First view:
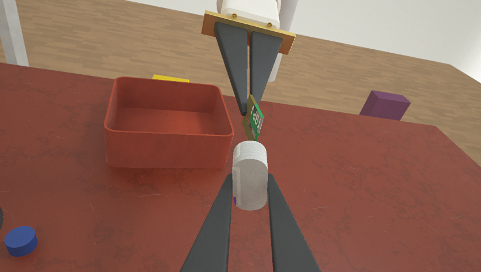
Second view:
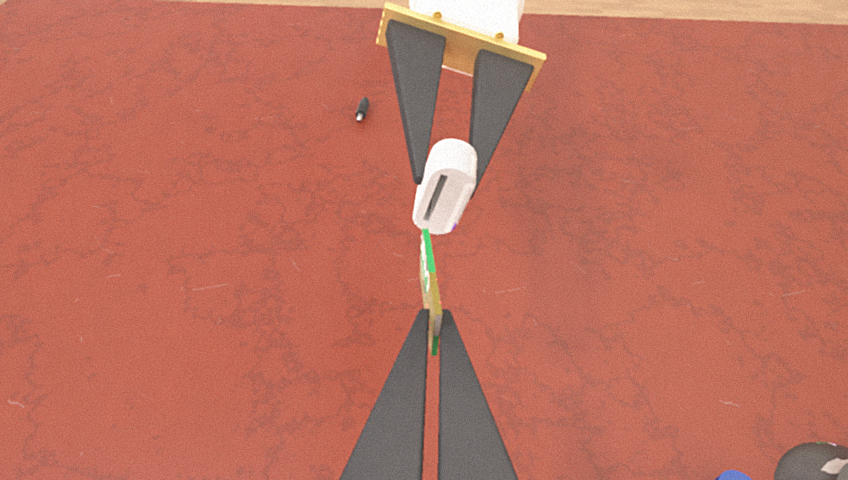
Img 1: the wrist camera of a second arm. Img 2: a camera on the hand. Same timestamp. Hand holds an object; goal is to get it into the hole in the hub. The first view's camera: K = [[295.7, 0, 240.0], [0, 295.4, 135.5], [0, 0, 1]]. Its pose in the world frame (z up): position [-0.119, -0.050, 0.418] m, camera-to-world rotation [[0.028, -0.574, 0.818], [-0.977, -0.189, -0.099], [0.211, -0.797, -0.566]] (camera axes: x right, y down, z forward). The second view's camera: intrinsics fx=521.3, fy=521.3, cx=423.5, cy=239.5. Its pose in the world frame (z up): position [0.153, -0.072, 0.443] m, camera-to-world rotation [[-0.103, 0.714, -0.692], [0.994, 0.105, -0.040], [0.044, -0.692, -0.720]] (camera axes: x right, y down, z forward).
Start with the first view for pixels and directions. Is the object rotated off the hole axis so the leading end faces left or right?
Right
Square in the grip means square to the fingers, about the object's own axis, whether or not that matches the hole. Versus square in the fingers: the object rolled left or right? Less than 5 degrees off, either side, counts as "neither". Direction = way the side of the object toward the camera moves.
neither
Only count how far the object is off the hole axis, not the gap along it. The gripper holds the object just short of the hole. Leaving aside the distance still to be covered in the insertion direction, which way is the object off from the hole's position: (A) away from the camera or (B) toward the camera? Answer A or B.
B
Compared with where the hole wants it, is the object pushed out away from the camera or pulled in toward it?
Pulled in
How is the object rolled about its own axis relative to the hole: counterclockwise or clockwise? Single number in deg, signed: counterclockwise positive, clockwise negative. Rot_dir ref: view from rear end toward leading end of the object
+14
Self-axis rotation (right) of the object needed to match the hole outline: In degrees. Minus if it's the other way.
-14
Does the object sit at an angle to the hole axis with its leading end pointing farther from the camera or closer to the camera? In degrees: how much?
Farther, 1 degree
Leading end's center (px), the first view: (257, 133)
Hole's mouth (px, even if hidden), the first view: (256, 165)
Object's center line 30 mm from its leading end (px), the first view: (247, 110)
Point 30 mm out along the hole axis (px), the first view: (255, 135)
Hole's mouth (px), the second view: (434, 199)
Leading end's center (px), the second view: (423, 252)
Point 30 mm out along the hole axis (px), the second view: (426, 259)
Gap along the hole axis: 29 mm
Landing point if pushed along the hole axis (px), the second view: (431, 194)
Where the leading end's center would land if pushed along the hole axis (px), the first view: (259, 162)
